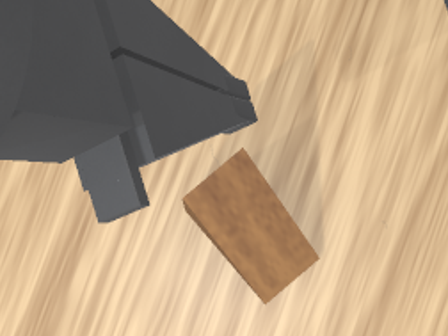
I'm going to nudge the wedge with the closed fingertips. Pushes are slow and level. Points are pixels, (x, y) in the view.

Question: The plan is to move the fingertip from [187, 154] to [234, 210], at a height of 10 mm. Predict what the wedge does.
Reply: It slides along with almost no turn.
